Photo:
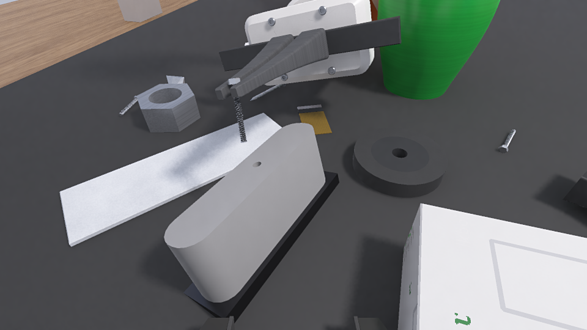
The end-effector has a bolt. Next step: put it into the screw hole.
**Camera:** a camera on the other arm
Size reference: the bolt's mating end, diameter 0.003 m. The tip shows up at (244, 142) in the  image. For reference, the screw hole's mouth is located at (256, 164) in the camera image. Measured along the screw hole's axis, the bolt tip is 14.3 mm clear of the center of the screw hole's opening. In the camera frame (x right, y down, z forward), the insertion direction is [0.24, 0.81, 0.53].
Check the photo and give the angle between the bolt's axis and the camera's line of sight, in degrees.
83

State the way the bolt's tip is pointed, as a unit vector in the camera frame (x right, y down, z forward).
[0.13, 0.97, 0.22]

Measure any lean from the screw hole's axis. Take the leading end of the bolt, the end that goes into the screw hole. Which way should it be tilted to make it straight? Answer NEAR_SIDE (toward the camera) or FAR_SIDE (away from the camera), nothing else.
FAR_SIDE

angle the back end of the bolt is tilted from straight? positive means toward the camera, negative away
-18°

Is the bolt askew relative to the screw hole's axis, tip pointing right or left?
left

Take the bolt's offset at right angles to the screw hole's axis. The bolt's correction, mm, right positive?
1.9 mm

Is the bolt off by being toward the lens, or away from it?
Toward the lens, 2.6 mm.
